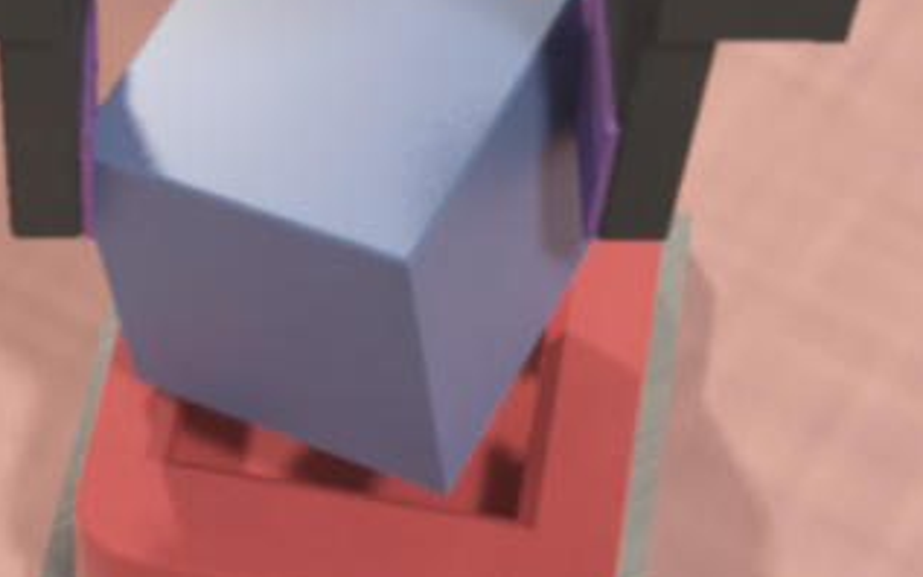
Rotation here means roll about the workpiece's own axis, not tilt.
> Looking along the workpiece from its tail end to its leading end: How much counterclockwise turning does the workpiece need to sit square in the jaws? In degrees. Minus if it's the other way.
29
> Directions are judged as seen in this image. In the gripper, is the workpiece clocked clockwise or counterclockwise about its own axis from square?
Clockwise
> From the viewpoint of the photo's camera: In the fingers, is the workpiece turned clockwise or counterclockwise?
Clockwise
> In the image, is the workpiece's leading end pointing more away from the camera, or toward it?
Away
